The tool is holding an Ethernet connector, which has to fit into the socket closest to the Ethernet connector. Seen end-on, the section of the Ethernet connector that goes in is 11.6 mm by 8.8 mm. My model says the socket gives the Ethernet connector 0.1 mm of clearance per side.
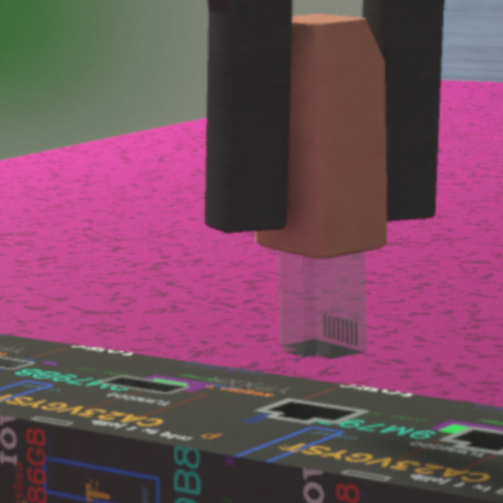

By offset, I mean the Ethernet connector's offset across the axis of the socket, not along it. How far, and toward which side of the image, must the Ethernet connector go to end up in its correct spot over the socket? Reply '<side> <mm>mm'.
left 1.6mm
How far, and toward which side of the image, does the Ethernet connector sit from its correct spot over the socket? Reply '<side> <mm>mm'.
right 1.6mm
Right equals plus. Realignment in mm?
-1.6 mm
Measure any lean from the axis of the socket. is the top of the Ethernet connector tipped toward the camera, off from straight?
yes
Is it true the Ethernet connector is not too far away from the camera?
Yes
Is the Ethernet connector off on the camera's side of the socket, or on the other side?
the camera's side
